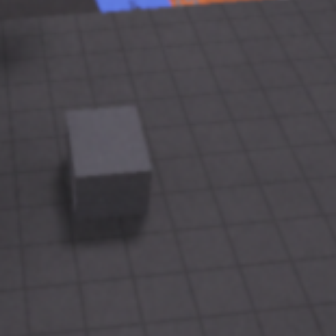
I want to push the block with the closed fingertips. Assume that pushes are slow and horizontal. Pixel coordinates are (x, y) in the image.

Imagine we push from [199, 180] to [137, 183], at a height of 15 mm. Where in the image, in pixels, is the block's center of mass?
[106, 161]

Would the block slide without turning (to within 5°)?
No.
